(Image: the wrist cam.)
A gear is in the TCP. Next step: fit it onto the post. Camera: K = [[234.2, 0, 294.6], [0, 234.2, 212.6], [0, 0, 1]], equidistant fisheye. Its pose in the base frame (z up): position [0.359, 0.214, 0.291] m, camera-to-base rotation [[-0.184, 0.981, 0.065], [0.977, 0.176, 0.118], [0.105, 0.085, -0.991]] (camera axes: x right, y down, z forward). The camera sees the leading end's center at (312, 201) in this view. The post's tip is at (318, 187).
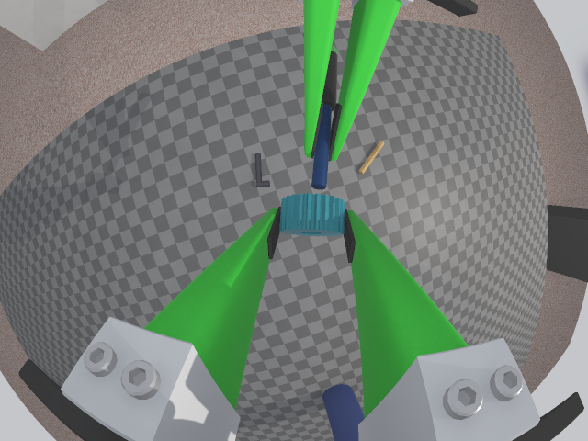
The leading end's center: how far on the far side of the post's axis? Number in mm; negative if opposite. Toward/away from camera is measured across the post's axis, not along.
0.1
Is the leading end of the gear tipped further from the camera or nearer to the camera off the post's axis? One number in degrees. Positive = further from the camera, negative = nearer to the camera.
1
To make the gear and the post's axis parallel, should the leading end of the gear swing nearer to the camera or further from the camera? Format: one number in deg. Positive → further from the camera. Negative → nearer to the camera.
-1
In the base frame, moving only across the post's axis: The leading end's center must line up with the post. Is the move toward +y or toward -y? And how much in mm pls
2.0 mm +y
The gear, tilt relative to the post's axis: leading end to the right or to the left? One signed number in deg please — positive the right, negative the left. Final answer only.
-3
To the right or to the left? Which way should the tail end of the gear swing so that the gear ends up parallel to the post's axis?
left
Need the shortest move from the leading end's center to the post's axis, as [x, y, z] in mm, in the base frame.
[-0.2, 2.0, 0.5]
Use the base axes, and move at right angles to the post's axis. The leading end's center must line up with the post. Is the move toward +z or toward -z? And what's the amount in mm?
0.5 mm +z
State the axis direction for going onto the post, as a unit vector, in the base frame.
[-0.97, -0.05, -0.24]
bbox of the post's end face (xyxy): [312, 186, 324, 189]
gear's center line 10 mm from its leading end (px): (312, 224)
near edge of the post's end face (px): (319, 186)
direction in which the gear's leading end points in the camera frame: [0.05, -0.98, 0.20]
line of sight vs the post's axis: 74°
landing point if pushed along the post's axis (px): (314, 187)
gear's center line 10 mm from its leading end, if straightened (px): (310, 224)
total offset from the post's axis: 2.1 mm
